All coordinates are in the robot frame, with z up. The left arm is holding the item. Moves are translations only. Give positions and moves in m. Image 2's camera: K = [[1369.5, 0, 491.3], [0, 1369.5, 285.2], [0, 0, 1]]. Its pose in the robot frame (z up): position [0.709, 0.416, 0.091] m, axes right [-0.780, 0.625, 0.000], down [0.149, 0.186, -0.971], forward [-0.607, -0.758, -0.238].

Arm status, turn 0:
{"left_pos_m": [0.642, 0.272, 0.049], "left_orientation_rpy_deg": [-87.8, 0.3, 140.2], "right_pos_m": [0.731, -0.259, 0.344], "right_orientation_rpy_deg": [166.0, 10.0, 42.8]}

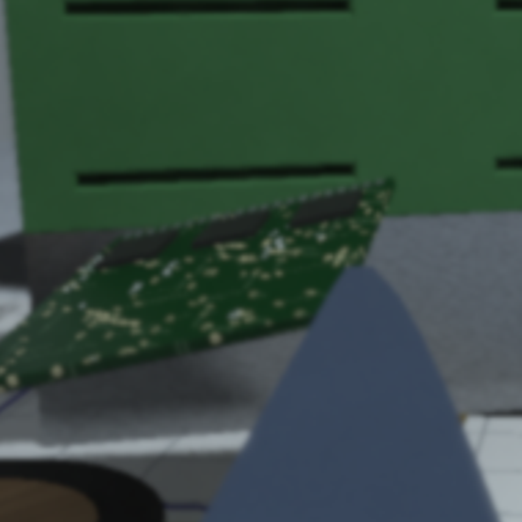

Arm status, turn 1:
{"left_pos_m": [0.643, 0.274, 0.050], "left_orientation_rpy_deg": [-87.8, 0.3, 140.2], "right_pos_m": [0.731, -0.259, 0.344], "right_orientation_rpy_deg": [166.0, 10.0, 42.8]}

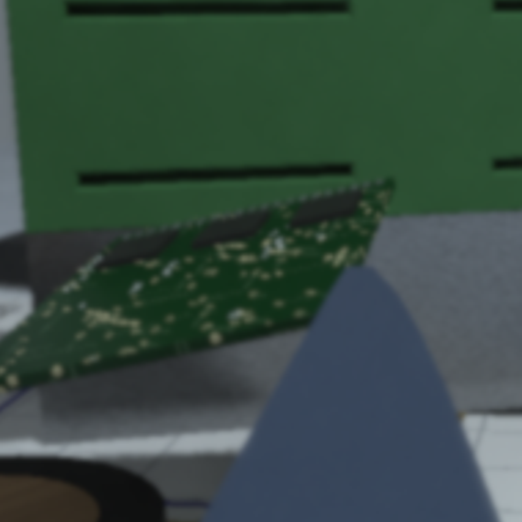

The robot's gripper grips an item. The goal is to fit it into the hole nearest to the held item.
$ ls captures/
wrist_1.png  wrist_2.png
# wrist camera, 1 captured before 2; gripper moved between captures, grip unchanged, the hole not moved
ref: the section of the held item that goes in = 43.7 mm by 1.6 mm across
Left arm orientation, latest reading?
[-87.8, 0.3, 140.2]
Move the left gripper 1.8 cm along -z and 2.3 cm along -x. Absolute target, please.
[0.620, 0.274, 0.032]
